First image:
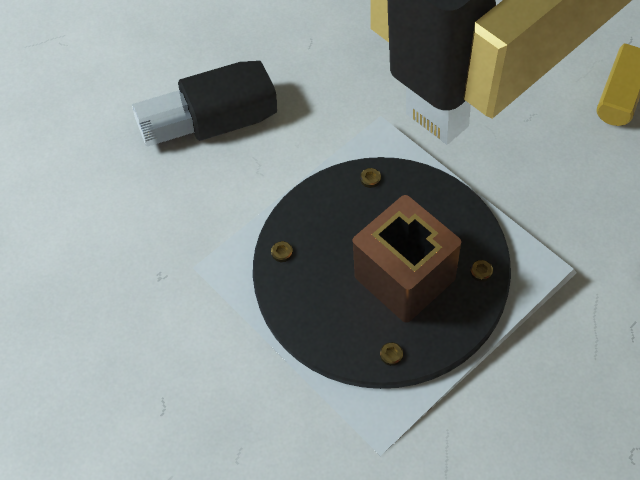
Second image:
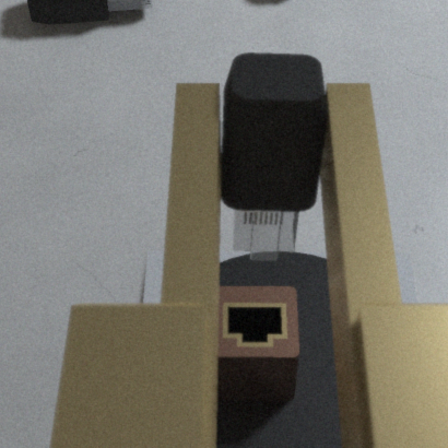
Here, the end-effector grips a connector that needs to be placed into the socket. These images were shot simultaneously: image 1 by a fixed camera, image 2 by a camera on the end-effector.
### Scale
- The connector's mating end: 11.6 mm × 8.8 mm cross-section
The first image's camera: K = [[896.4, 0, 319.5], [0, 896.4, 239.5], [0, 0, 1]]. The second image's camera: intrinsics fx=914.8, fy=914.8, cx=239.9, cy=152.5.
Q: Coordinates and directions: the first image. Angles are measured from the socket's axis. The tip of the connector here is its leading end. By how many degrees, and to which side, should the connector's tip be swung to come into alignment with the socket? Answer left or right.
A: 2 degrees, left

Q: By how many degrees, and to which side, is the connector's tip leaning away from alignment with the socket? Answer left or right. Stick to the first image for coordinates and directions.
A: 2 degrees, right

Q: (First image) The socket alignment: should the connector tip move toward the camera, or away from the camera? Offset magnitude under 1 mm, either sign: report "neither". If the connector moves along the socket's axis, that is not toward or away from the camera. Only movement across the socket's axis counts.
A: toward

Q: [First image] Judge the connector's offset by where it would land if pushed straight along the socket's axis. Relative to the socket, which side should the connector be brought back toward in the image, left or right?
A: Left
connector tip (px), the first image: [437, 120]
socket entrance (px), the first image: [406, 240]
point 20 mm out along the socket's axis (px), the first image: [408, 197]
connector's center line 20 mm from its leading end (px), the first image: [439, 56]
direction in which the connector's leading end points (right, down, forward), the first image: [0.09, 0.49, 0.86]
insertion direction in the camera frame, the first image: [0.06, 0.49, 0.87]
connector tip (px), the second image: [263, 239]
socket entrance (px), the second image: [254, 320]
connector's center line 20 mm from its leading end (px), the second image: [269, 165]
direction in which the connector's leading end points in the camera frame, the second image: [-0.04, 0.71, 0.70]
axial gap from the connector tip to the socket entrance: 3.98 cm
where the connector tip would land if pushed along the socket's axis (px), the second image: [257, 351]
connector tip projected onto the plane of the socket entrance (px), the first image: [428, 218]

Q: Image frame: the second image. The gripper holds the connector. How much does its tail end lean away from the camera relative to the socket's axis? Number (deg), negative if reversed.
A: 1

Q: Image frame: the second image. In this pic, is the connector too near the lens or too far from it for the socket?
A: Too near
